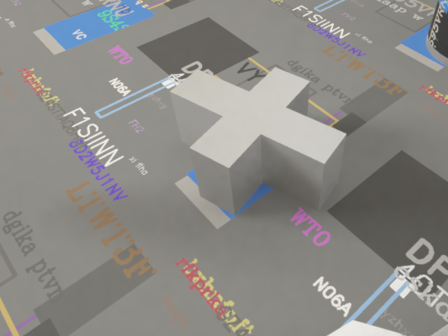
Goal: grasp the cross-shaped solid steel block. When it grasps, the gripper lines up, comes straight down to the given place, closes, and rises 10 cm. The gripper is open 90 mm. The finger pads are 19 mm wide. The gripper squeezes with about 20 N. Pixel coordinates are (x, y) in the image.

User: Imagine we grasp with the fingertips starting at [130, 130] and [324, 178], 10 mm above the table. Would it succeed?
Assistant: No
